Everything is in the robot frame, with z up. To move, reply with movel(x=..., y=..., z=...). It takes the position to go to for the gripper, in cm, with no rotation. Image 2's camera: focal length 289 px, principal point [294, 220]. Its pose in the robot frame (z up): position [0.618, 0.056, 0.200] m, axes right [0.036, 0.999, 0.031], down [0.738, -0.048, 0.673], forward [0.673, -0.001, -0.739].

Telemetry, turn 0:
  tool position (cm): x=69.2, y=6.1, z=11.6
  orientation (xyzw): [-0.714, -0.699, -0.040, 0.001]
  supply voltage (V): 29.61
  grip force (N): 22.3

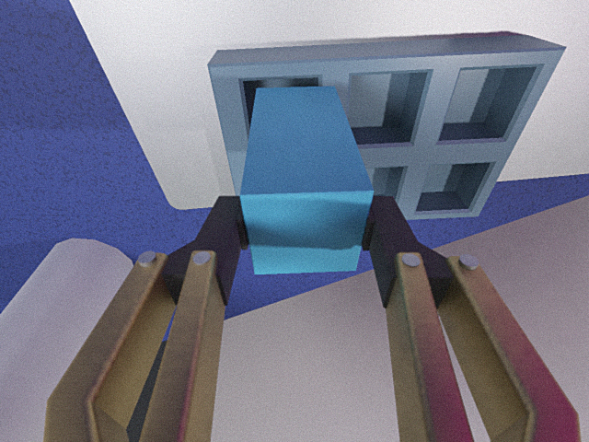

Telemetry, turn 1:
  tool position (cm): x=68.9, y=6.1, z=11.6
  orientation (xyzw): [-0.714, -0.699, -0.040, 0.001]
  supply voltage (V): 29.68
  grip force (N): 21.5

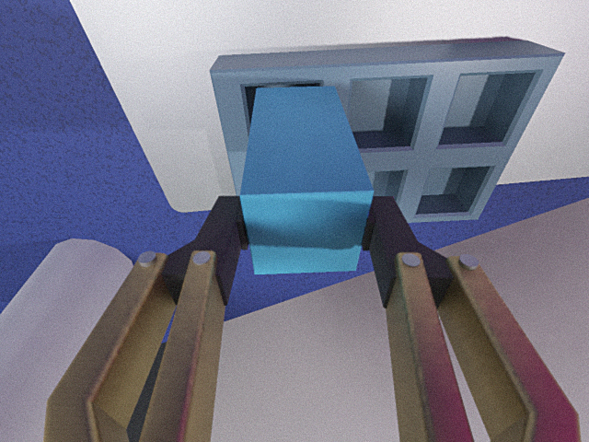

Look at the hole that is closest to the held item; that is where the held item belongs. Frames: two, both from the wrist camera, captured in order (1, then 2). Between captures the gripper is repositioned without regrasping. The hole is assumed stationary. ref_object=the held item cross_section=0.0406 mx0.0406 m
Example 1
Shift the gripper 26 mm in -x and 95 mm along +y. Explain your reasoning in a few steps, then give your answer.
Now at x=68.9, y=6.1, z=11.6
Move by x=-2.6, y=9.5, z=0.0
x: 68.9 - 2.6 = 66.3
y: 6.1 + 9.5 = 15.6
z: 11.6 + 0.0 = 11.6
Final answer: movel(x=66.3, y=15.6, z=11.6)
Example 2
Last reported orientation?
[-0.714, -0.699, -0.040, 0.001]
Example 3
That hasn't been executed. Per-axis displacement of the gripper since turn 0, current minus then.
x=-0.3, y=0.0, z=0.0
